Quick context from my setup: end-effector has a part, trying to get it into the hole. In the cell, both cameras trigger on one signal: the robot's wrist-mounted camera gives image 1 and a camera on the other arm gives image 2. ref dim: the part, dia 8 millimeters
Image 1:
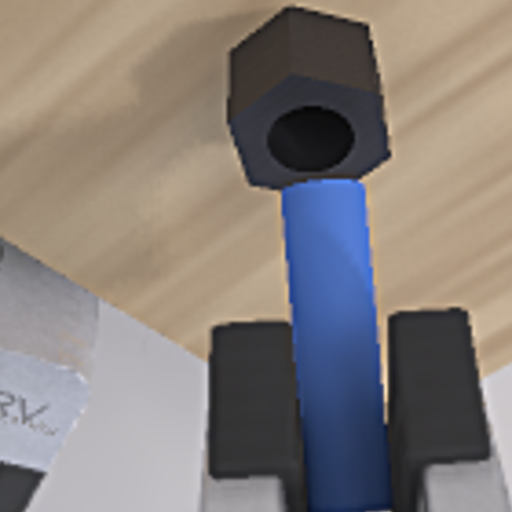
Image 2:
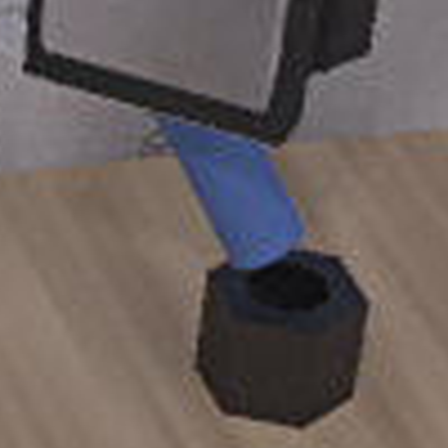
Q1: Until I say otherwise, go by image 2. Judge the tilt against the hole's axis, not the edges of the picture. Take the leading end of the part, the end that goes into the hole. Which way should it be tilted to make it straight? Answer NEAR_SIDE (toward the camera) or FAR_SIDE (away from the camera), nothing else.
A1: FAR_SIDE
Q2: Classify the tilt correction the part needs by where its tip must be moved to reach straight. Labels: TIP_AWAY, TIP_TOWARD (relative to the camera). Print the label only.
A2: TIP_AWAY
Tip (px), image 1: (322, 189)
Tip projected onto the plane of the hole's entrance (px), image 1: (320, 159)
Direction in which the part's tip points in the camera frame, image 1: [-0.09, -0.99, 0.04]
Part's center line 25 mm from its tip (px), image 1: (346, 451)
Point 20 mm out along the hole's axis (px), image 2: (316, 112)
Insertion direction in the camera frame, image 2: [-0.11, 0.70, 0.70]
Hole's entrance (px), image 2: (288, 287)
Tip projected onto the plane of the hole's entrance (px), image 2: (262, 284)
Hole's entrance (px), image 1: (310, 140)
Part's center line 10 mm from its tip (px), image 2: (223, 160)
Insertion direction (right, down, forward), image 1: [-0.09, -0.80, 0.60]
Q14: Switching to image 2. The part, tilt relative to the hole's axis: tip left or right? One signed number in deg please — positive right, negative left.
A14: 34
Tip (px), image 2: (267, 246)
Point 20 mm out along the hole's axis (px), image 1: (320, 292)
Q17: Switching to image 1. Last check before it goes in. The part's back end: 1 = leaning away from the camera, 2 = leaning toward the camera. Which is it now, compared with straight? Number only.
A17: 1
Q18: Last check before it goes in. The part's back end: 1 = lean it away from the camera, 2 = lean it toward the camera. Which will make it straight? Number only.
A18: 2
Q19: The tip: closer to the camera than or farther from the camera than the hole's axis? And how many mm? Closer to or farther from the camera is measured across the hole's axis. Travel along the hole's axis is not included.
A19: Farther, 3 mm
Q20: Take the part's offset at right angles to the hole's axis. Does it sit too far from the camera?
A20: Yes.
